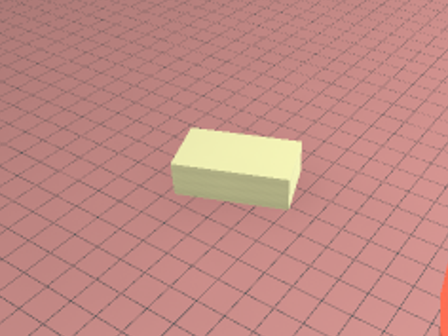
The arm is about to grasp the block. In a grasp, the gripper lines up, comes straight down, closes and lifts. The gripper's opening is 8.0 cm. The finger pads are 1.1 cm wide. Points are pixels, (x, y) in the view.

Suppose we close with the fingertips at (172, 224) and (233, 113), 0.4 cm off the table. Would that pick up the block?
Yes
